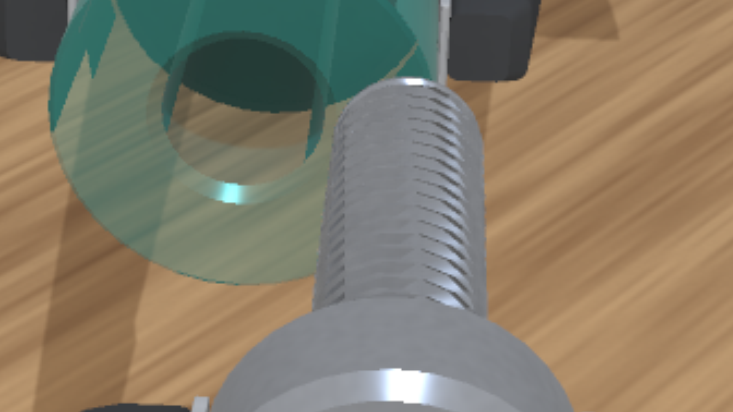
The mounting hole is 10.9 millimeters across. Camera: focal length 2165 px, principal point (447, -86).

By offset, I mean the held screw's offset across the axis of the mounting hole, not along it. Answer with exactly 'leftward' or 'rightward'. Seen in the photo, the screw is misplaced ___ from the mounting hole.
rightward
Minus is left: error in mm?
11.0 mm
